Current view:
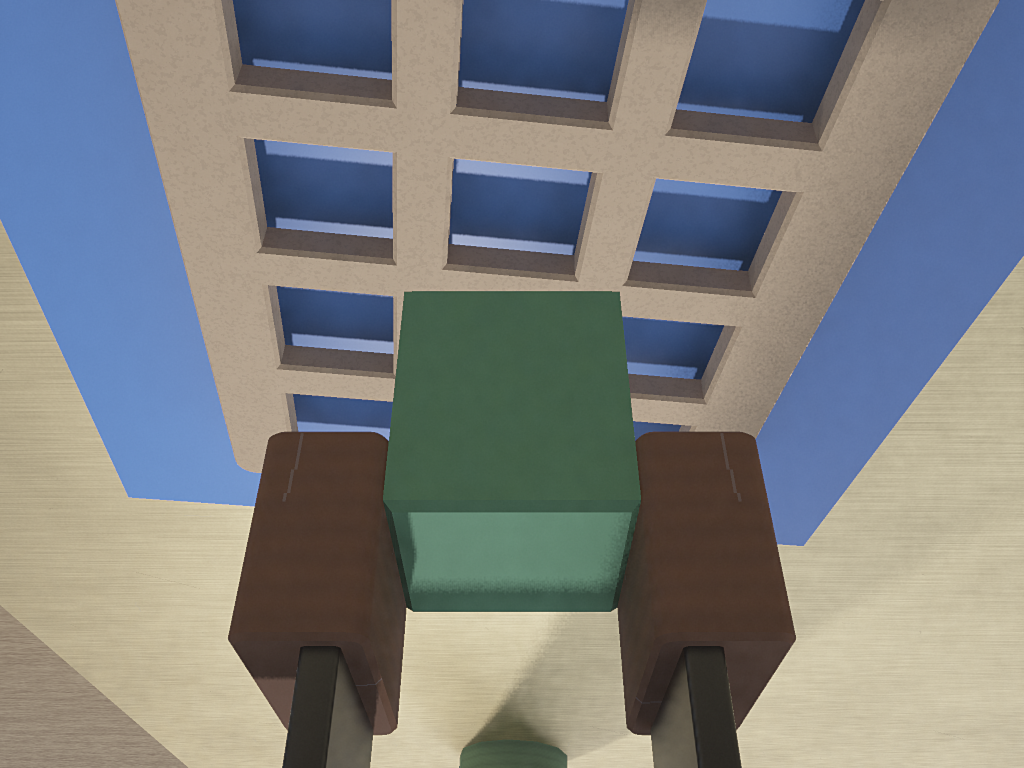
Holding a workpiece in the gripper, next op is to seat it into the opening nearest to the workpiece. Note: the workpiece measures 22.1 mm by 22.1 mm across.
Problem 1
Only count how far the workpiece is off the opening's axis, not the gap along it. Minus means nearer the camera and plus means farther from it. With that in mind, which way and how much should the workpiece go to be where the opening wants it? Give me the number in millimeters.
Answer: -7.8 mm
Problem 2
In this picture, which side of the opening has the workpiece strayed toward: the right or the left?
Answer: It has strayed toward the left.
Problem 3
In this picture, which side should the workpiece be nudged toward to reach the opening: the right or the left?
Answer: It should be nudged toward the right.
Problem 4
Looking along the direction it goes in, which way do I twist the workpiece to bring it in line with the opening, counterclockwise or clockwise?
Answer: Twist it 6° clockwise.
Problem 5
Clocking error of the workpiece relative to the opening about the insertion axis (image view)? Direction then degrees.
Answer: CCW 6 deg
